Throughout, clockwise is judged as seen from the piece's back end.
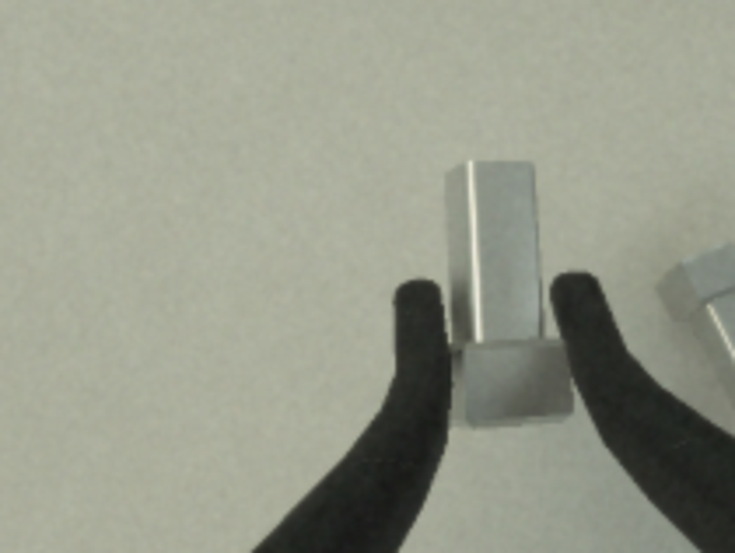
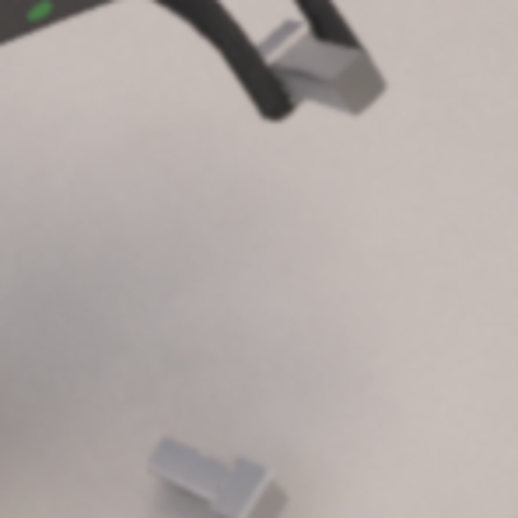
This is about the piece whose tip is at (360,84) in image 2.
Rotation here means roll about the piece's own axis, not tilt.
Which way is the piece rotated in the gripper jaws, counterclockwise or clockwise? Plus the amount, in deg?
clockwise, 15°
